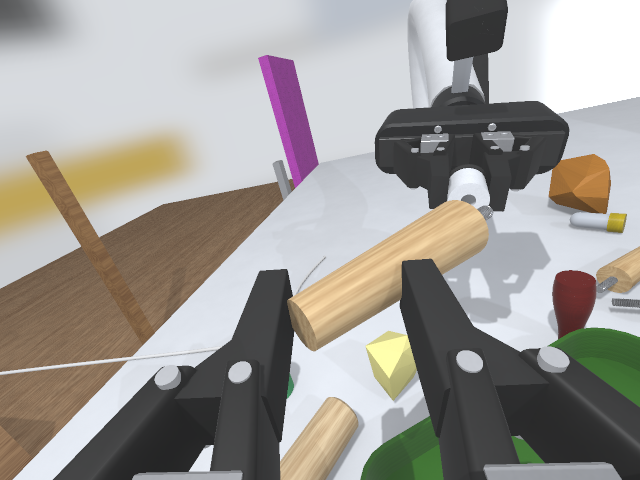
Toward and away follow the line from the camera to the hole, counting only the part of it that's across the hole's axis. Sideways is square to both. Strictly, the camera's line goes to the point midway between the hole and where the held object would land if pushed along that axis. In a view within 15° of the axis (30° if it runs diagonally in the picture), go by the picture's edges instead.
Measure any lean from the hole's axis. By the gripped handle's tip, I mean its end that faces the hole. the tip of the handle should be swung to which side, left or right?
left

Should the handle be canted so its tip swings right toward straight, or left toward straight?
Left

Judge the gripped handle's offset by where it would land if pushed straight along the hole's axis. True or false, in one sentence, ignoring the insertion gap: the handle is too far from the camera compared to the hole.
False, it is not too far from the camera.

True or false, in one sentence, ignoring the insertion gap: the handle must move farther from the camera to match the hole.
True, it must move farther from the camera.

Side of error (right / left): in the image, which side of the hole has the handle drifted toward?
Right

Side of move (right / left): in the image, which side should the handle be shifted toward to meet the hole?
Left
